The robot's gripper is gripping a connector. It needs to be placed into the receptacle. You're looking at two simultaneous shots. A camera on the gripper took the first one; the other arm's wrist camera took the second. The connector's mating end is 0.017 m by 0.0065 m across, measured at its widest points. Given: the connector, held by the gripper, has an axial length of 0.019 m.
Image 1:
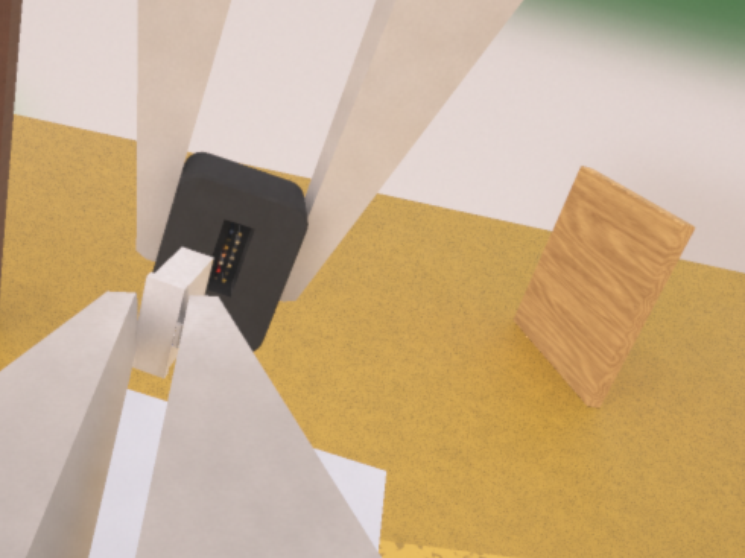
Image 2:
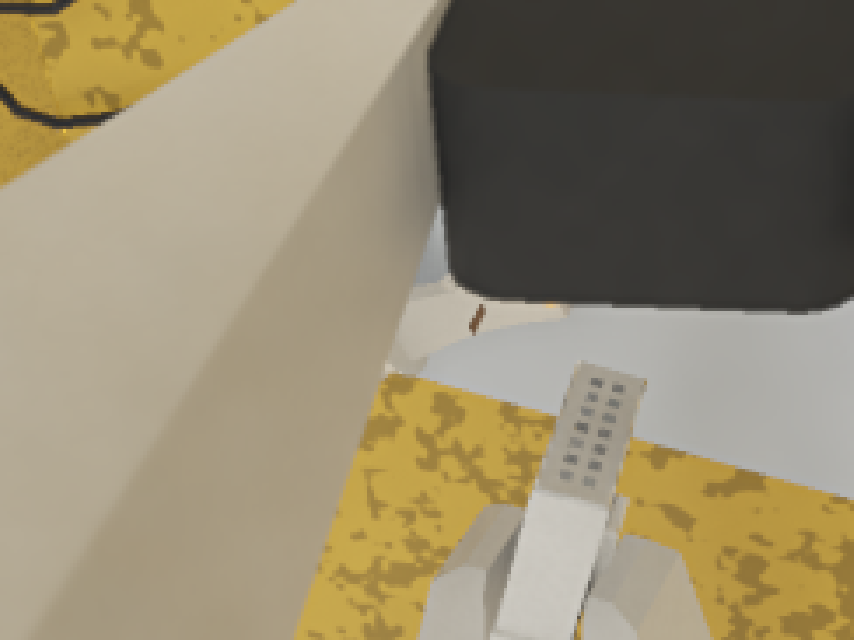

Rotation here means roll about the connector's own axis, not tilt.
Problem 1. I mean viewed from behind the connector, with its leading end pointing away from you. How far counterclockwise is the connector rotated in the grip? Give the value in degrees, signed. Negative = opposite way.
-12
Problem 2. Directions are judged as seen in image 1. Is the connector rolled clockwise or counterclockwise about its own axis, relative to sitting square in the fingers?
clockwise
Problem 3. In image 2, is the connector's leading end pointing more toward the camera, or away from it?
toward
